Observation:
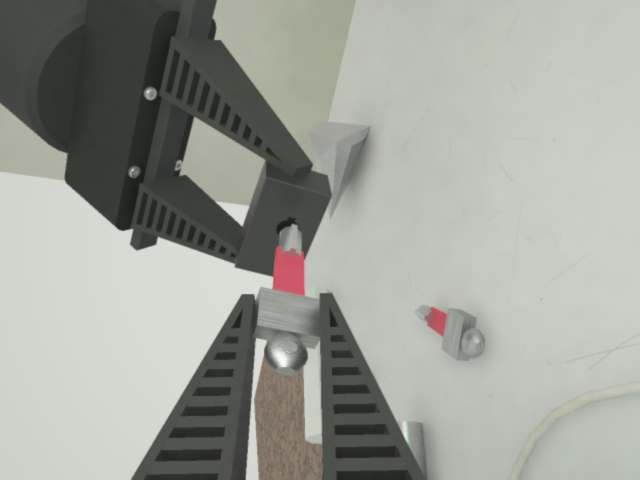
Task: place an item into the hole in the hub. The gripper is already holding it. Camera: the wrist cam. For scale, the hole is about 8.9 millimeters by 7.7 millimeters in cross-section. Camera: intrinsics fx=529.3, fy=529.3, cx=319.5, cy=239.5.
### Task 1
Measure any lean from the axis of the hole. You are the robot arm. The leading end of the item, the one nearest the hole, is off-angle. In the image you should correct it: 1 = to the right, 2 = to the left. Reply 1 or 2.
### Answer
2

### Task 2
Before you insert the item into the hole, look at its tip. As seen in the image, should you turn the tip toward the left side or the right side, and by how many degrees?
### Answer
The left side, 4 degrees

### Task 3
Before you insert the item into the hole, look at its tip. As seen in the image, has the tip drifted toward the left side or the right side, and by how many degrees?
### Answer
The right side, 4 degrees

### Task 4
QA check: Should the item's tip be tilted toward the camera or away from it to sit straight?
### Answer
The tip should be tilted 9° away from the camera.

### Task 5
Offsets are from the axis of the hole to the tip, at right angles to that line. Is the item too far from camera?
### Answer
No

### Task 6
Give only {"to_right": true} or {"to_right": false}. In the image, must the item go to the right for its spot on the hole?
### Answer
{"to_right": false}

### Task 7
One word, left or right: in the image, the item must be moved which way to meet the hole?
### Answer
left

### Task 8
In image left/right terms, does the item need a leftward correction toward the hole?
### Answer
Yes
